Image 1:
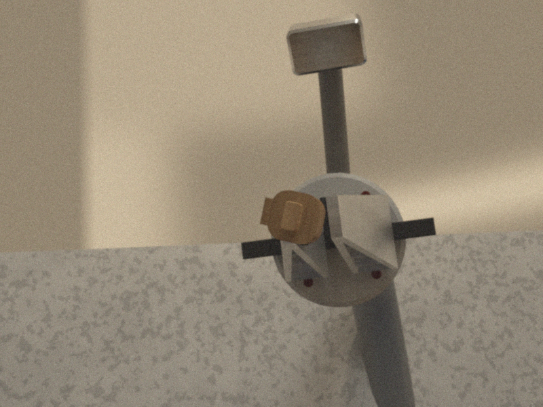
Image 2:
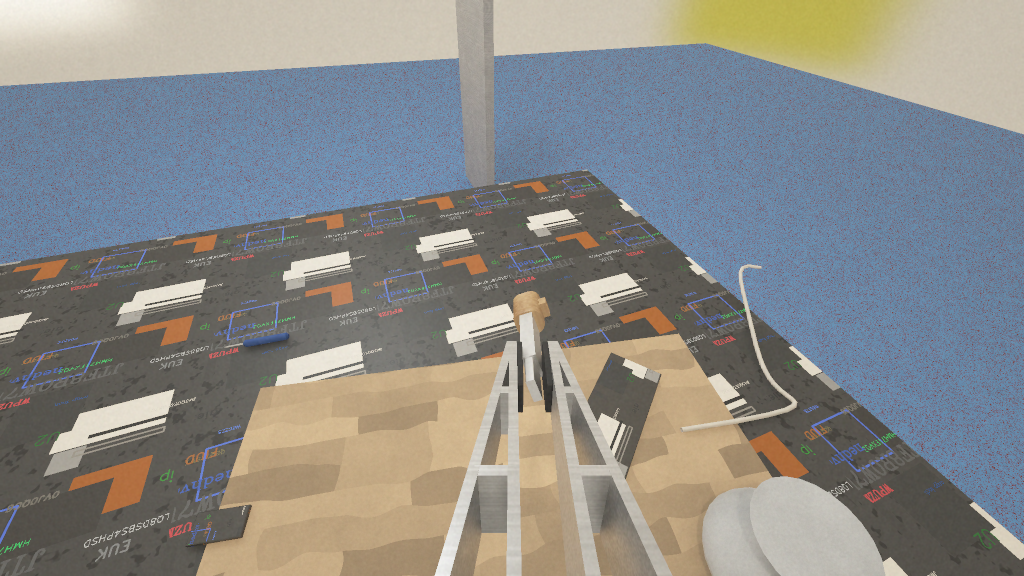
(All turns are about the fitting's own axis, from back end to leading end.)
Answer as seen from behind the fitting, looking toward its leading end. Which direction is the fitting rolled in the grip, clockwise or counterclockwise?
counterclockwise
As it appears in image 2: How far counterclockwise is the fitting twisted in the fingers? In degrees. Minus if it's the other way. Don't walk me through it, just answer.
+19.5
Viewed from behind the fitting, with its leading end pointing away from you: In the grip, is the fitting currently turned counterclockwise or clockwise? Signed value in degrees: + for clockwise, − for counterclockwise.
-19.5
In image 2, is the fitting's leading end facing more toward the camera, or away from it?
away
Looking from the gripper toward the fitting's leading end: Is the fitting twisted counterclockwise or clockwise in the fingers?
counterclockwise
